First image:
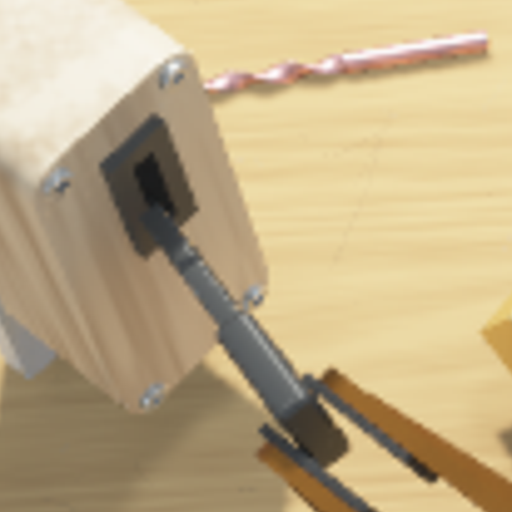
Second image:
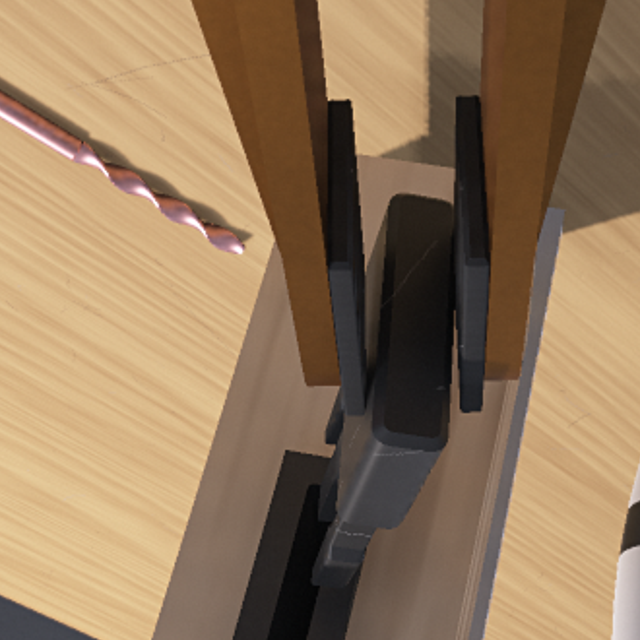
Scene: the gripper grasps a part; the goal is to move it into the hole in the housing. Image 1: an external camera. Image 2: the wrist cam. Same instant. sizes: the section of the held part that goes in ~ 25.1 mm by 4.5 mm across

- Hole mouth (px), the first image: (155, 192)
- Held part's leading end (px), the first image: (167, 233)
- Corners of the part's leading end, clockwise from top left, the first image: (137, 217), (158, 202), (196, 248), (176, 263)
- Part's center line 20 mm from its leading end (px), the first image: (226, 313)
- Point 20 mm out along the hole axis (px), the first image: (236, 256)
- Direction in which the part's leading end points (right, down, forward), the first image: [-0.60, -0.73, 0.34]
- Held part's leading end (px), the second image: (335, 506)
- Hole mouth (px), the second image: (304, 571)
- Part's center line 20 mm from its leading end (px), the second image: (363, 441)
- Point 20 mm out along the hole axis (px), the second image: (289, 503)
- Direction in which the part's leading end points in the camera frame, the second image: [-0.22, 0.39, 0.90]
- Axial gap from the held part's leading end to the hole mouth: 3 mm
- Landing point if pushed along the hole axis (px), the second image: (337, 517)
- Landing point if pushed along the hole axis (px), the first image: (154, 222)
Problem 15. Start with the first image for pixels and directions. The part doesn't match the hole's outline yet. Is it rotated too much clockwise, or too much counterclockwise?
It's rotated too much counterclockwise.
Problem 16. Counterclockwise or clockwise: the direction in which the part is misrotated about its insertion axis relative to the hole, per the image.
counterclockwise
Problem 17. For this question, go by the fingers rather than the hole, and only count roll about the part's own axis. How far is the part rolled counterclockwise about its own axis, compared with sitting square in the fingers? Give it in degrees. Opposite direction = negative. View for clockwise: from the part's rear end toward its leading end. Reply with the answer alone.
-5
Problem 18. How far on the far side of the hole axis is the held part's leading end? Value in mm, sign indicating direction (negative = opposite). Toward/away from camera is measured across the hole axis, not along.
8
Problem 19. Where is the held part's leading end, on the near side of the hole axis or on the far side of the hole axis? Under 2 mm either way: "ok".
Far side
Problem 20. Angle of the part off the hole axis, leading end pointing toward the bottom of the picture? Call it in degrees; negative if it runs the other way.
-13
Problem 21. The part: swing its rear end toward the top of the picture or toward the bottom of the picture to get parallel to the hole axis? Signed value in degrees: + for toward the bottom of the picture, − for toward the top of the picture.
-13
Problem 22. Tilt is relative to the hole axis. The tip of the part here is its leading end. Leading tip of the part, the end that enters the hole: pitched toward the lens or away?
Away
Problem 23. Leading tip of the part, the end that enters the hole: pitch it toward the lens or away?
Toward the lens
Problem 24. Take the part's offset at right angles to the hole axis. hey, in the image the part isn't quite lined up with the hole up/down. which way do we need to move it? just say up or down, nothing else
up
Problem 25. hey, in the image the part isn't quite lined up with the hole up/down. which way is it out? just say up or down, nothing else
down
